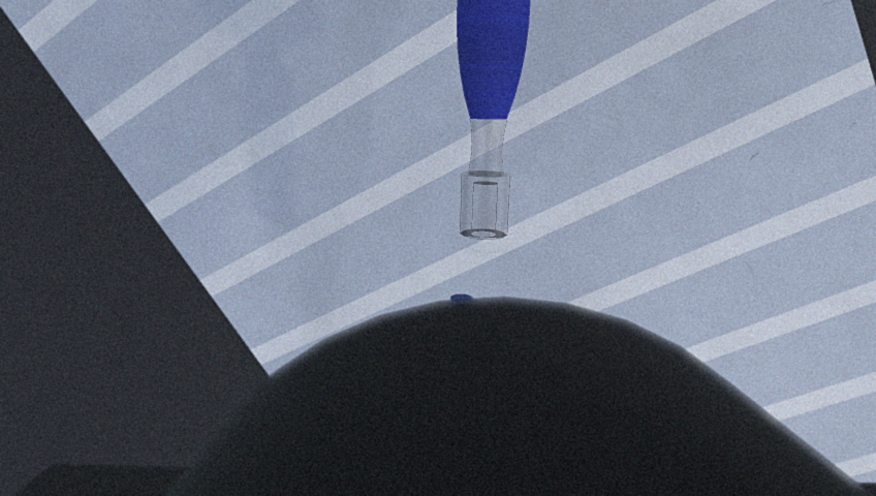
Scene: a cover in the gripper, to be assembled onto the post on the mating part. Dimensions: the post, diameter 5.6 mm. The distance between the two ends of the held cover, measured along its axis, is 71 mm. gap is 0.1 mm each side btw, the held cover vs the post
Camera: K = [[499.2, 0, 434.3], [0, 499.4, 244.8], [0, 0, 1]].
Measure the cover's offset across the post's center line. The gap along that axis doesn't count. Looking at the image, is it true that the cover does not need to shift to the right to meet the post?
Yes
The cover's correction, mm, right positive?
-4.7 mm
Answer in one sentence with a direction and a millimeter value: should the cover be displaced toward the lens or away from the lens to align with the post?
It should be displaced 2.7 mm toward the lens.
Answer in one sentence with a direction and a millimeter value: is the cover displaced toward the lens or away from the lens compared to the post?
It is displaced 2.7 mm away from the lens.
